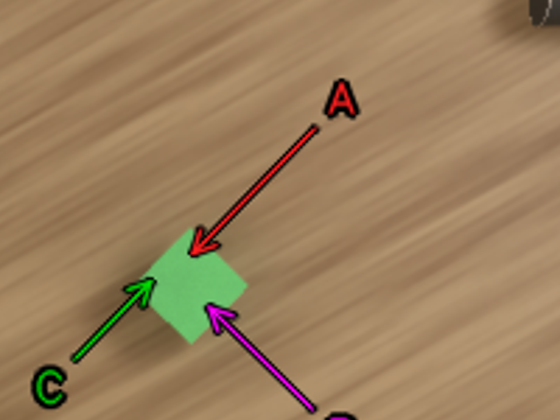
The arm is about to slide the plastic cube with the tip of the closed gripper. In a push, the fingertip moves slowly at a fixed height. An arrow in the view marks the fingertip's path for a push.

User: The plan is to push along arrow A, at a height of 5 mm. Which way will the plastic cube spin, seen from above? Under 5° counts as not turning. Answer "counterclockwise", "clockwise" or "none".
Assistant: counterclockwise
